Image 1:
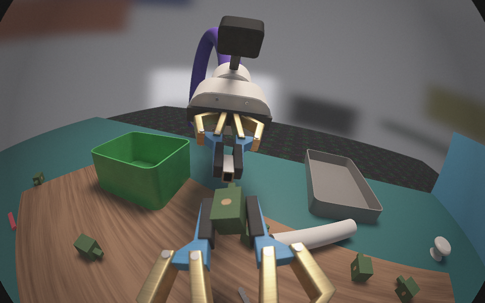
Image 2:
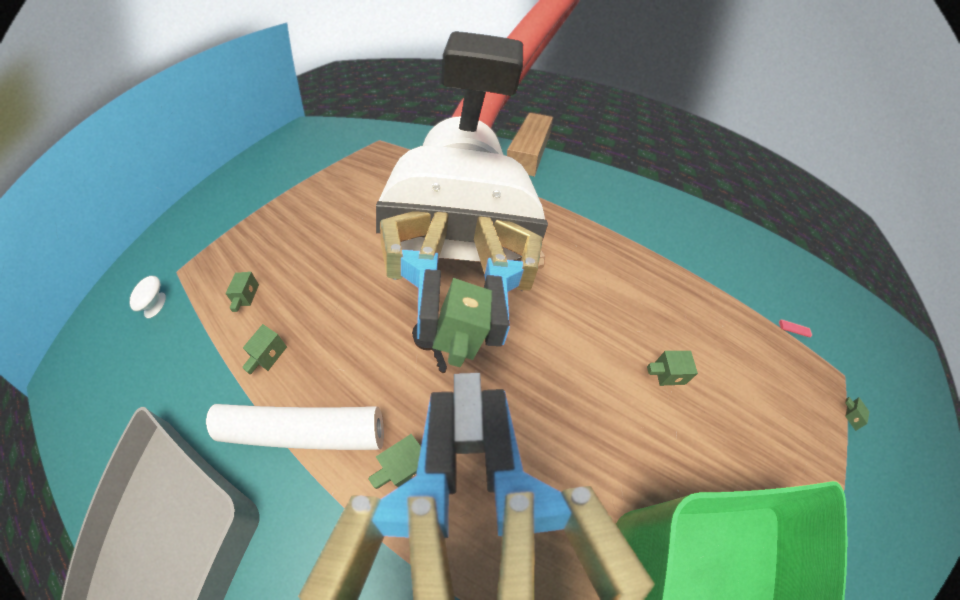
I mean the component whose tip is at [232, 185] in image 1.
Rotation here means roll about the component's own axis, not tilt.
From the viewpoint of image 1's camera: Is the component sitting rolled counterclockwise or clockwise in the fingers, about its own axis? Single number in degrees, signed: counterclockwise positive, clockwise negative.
11
